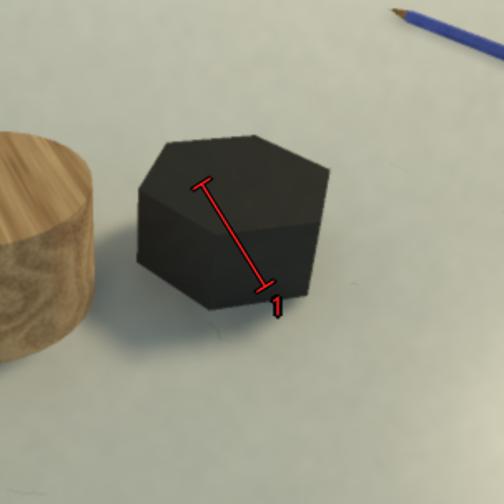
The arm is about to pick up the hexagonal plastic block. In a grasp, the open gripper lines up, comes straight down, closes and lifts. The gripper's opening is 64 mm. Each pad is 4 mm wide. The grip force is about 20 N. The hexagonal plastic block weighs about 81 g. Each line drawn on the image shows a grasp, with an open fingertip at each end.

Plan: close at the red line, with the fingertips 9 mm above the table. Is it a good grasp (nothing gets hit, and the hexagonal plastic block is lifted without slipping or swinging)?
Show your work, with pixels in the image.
Open fingertips: (201, 183) and (265, 286)
Way in: clear.
The fingers overlap it by 21 mm from their tips.
Width at the pads: 58 mm
Once gripped, the pads press on it head-on.
Weight: about 81 g
Center of mass: (233, 215), 1 mm horizontally from the middle of where it's gripped
The pads can hold that.
Answer: Yes.
